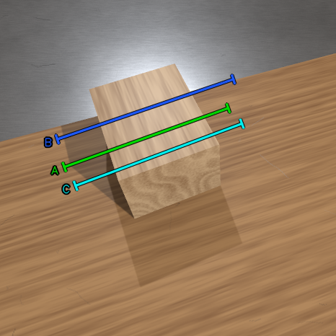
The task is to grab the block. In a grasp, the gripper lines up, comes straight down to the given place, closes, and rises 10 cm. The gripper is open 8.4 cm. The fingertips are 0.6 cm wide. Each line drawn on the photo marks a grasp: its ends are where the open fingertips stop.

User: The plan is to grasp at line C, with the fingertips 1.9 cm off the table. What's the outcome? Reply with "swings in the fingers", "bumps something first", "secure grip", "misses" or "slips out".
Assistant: secure grip
